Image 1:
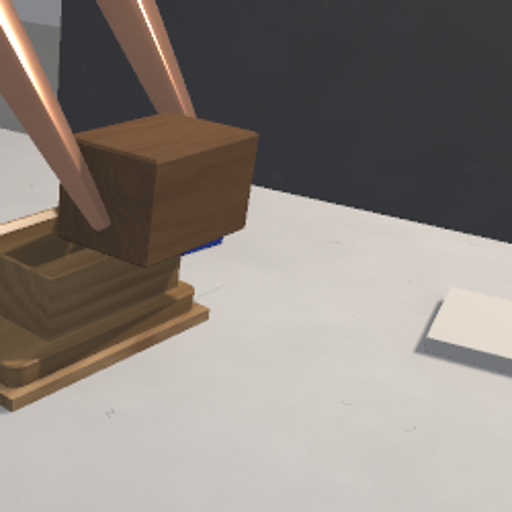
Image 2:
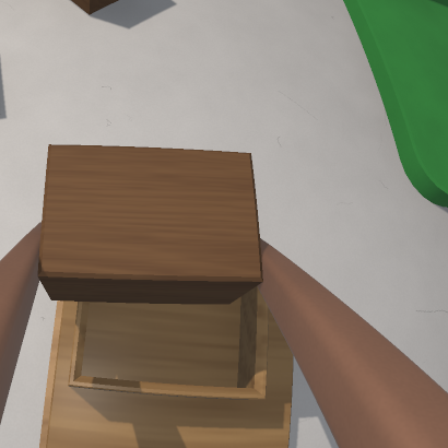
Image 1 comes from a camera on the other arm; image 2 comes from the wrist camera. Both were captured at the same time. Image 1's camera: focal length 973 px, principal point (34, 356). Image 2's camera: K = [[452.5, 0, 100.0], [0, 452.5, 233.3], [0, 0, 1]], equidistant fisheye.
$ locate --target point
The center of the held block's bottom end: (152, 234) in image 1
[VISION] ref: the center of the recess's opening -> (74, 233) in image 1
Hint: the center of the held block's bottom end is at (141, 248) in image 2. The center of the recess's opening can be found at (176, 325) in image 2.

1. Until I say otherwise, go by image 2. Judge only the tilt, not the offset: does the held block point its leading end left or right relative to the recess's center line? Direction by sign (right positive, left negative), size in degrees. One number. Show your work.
Leading end at (141, 248)
30 mm back along its center line: (153, 209)
If it were straight, that would be at (158, 207)
The difference has a component of 5.8 px left
At about 4.22 px/mm, that's 5.8 / 4.22 = 1.4 mm
Its rear end leans asin(1.4 / 30) = 3° that way, so its leading end points right
So: 3
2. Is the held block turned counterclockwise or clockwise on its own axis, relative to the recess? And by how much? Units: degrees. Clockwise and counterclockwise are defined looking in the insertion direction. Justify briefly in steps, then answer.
Across its leading end, its midline runs from (58, 245) to (223, 250)
Matched to the recess, that would run from (58, 239) to (223, 255)
So it's rolled about 4° counterclockwise
So: Counterclockwise, 4°
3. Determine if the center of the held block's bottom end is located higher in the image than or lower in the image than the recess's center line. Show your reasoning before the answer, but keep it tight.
Leading end at (141, 248), recess at (176, 325)
Gap along the axis ≈ 3.4 mm
Pushed straight in, it lands at (140, 251)
Its miss has a component of 74.4 px up in the image
Scale that way ≈ 3.28 px/mm
Offset = 74.4 / 3.28 = 22.7 mm
So: Higher
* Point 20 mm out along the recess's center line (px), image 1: (77, 171)
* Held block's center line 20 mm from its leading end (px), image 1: (159, 170)
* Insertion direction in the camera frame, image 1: [-0.03, 0.87, 0.50]
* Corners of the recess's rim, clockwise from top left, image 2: (94, 260), (259, 278), (256, 388), (81, 375)
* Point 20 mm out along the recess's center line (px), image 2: (193, 313)
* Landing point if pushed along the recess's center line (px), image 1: (151, 244)
